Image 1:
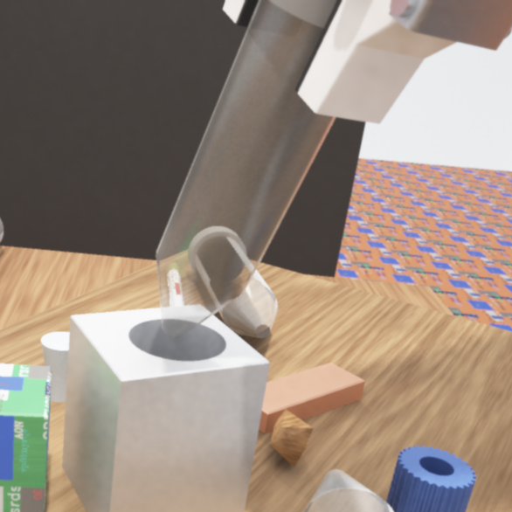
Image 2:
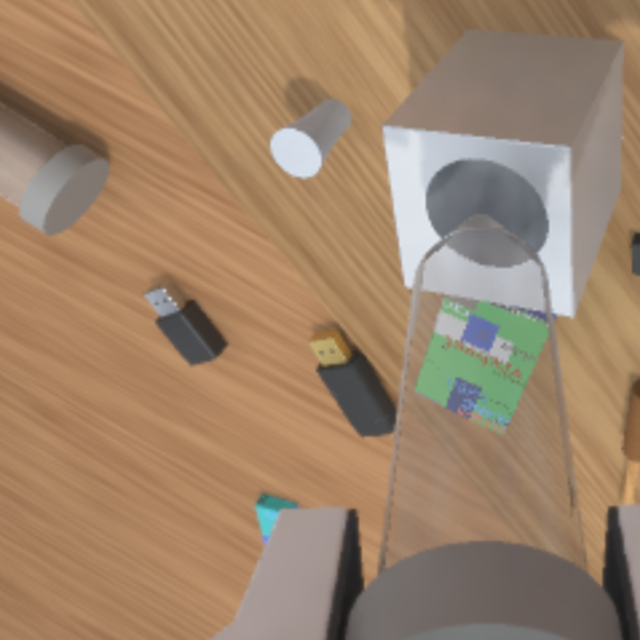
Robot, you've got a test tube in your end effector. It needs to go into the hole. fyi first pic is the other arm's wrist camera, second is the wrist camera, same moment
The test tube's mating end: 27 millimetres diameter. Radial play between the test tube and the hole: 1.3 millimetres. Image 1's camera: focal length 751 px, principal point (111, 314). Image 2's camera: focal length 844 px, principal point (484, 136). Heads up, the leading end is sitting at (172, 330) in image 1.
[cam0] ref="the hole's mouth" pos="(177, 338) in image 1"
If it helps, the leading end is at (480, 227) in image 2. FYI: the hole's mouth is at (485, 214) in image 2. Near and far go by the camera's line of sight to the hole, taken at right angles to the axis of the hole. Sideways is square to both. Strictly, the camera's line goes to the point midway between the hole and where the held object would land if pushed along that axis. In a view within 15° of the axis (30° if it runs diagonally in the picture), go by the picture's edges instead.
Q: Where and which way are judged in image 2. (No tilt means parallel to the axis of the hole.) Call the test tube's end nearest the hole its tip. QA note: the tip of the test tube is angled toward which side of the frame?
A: Left
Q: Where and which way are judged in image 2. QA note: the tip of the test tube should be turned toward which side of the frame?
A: Right
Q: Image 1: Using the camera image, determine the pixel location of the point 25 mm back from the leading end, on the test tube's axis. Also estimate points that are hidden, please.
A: (202, 265)
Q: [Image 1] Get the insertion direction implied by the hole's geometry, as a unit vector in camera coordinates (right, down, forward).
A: [-0.07, 0.92, 0.40]
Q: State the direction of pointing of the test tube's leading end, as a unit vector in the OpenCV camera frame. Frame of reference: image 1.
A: [-0.28, 0.73, 0.62]
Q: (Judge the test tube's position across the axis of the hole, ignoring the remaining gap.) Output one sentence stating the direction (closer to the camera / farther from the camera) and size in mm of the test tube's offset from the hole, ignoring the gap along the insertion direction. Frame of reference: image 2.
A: The test tube is 1.6 mm farther from the camera.
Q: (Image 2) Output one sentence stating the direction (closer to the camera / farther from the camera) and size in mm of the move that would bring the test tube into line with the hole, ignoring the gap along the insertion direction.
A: Move it 1.6 mm closer to the camera.
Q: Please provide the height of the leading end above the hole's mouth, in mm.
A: 2.7
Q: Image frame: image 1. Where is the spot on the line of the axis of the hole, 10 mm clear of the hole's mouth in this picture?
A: (180, 308)
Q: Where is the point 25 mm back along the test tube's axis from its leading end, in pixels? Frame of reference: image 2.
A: (481, 290)
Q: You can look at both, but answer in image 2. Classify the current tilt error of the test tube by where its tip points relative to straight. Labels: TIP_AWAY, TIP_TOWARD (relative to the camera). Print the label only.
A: TIP_AWAY
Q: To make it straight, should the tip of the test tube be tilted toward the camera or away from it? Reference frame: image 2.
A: The tip should be tilted 14.8° toward the camera.
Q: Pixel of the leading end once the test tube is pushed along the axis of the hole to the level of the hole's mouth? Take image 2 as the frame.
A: (484, 220)
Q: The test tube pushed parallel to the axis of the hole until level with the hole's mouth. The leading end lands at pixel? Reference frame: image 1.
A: (171, 338)
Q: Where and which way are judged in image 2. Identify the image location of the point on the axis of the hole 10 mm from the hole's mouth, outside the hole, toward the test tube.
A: (470, 240)
